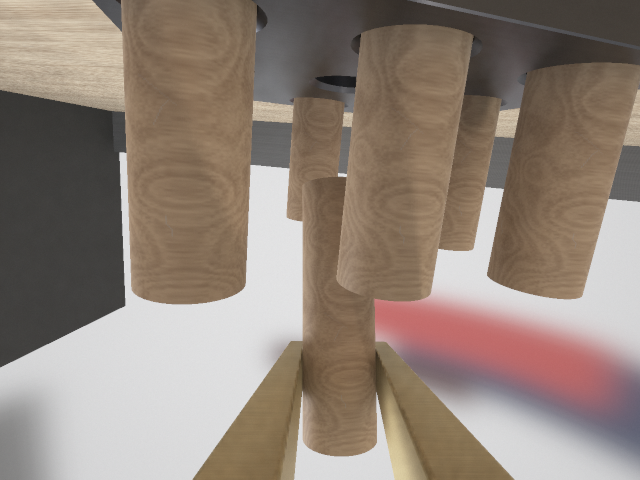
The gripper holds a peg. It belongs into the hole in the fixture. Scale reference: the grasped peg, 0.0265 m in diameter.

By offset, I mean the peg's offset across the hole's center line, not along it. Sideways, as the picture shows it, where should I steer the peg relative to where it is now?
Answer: Further right
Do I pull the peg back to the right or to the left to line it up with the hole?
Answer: right
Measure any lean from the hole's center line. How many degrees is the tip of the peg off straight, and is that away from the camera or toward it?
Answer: 18.0°, away from the camera
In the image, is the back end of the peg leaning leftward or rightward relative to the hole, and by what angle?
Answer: Rightward, 6.0°
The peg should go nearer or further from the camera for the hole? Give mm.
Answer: Further, 10 mm.
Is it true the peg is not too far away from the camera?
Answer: Yes
